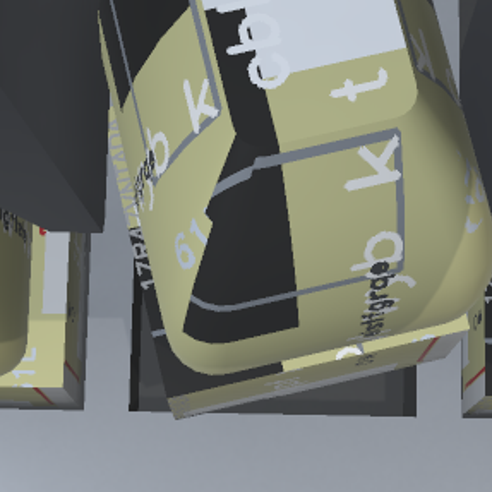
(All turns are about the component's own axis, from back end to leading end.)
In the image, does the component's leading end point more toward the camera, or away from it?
Away
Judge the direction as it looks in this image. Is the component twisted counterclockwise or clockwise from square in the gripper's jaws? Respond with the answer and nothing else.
Counterclockwise
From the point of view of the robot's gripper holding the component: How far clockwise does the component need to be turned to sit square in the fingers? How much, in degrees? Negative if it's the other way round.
+14
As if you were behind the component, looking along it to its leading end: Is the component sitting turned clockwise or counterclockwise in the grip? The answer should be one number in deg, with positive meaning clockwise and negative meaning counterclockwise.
-14
